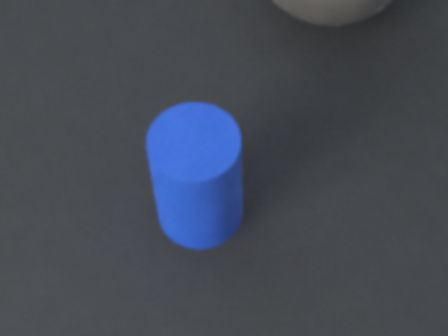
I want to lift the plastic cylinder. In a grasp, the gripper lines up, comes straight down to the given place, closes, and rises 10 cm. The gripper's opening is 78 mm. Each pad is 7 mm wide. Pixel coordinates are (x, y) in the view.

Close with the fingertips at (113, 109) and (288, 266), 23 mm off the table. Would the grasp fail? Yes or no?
No
